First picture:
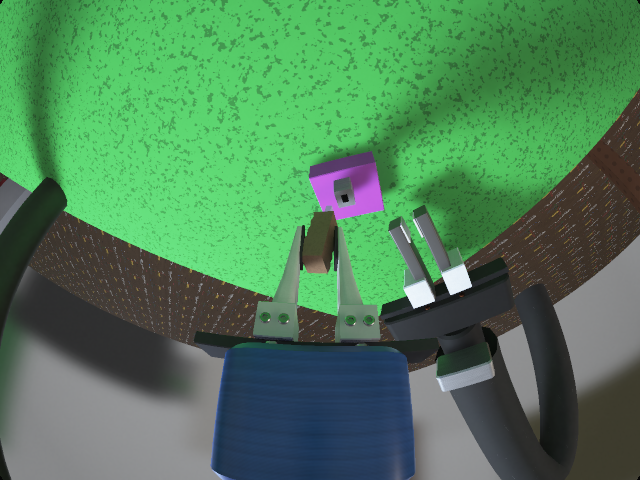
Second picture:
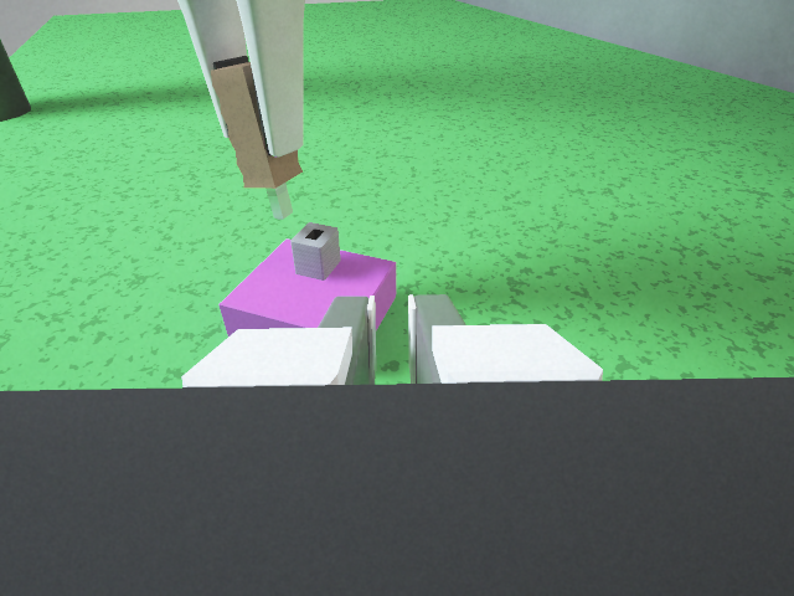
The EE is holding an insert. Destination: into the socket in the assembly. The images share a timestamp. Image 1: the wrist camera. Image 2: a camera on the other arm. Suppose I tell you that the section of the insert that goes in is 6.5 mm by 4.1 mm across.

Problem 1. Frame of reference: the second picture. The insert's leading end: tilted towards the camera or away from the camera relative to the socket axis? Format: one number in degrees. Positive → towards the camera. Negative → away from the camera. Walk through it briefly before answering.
If it were straight, the insert would be seen about 62° from end-on
It's seen about 71° from end-on
Its tail end leans 71 - 62 = 9° away from the camera, so its leading end points towards the camera
Answer: 9
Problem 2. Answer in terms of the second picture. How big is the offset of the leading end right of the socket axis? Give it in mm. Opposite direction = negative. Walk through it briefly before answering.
Leading end at (284, 215), socket at (314, 234)
Gap along the axis ≈ 6.2 mm
Pushed straight in, it lands at (286, 230)
Its miss has a component of 27.6 px left
Scale that way ≈ 2.69 px/mm
Offset = 27.6 / 2.69 = 10.3 mm
Answer: -10.3
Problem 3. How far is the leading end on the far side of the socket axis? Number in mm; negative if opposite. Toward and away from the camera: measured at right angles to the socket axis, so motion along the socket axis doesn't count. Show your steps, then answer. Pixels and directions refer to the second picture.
The second picture: leading end at (284, 215), socket at (314, 234)
The first picture: leading end at (330, 208), socket at (344, 198)
Let g be the gap along the axis, d the offset away from the second picture's camera, and s the offset to the right in the second picture
s ≈ -10.3 mm
In the second picture it looks 7.8 mm out along the axis: 0.86 g + 0.51 d + 0.02 s = 7.8
In the first picture it looks 6.3 mm out along the axis: 0.62 g - 0.58 d - 0.53 s = 6.3
Solving: g = 6.2 mm, d = 5.2 mm
Answer: 5.2
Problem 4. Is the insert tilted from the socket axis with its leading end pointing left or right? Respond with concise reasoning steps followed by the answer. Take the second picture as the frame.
Leading end at (284, 215)
50 mm back along its center line: (243, 68)
If it were straight, that would be at (261, 70)
The difference has a component of 17.9 px left
At about 3.31 px/mm, that's 17.9 / 3.31 = 5.4 mm
Its tail end leans asin(5.4 / 50) = 6° that way, so its leading end points right
Answer: right
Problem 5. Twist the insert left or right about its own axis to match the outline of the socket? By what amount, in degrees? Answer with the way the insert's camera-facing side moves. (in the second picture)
Can't tell exactly from this view: probably between 5 degrees left and 24 degrees right. I'd look again from closer, or from another side.
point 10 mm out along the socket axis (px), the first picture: (345, 207)
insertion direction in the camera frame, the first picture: [0.02, -0.74, 0.68]
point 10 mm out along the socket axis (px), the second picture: (312, 210)
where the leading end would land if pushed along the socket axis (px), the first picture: (330, 203)
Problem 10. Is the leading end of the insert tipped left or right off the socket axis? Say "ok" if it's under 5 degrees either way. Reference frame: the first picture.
right
